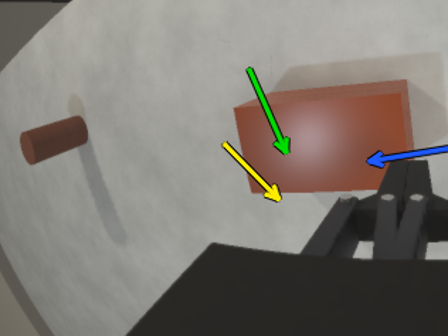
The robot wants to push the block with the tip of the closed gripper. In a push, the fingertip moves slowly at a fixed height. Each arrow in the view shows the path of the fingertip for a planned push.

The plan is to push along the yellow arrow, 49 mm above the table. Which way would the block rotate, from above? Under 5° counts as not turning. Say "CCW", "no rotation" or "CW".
CCW
